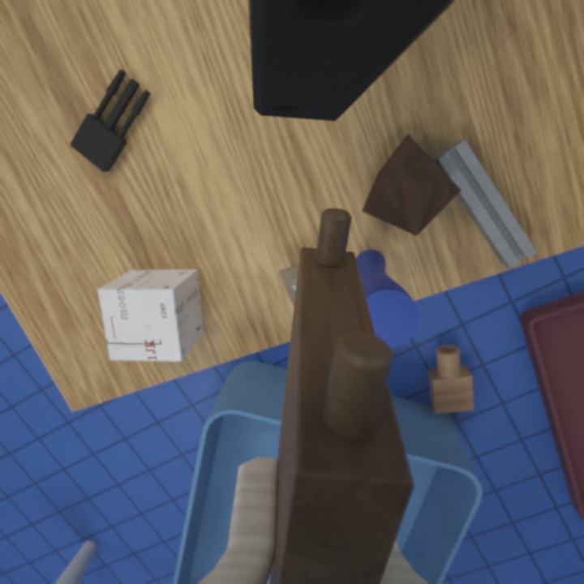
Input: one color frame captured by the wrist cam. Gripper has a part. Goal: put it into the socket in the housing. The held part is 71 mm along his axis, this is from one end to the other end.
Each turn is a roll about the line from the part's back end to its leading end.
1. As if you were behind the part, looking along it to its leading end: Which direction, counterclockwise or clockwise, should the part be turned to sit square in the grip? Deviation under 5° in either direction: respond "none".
none

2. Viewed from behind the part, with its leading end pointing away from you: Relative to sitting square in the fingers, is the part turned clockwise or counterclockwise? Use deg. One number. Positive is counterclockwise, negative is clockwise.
1

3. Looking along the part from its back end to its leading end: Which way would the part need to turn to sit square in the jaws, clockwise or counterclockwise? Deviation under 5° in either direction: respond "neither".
neither

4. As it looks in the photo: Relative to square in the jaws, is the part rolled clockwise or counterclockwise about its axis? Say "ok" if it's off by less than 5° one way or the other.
ok

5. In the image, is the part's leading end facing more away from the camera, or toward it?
Toward
